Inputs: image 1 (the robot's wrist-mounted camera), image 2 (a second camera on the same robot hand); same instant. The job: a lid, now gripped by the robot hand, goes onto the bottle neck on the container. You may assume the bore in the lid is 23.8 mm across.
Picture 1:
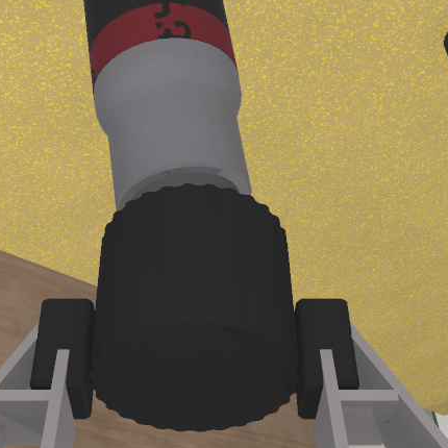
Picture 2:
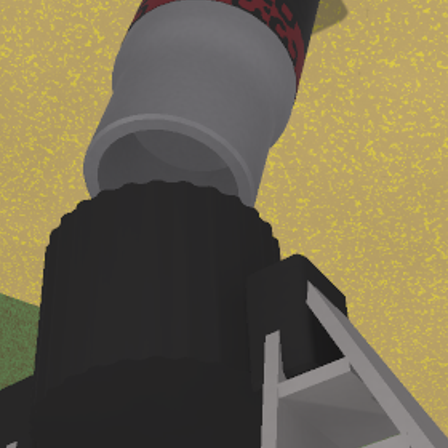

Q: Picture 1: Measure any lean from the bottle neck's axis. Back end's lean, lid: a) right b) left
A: b
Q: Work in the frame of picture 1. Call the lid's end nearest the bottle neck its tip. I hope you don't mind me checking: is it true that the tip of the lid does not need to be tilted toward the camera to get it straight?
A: No
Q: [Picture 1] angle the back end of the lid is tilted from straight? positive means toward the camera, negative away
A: +13°
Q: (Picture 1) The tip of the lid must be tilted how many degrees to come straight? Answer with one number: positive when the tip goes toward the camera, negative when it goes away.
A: +13°
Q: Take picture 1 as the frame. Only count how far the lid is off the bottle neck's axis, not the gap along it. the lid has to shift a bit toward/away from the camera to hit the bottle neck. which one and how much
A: away, 3.4 mm
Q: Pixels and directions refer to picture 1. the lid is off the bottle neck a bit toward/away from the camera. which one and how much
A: toward, 3.4 mm
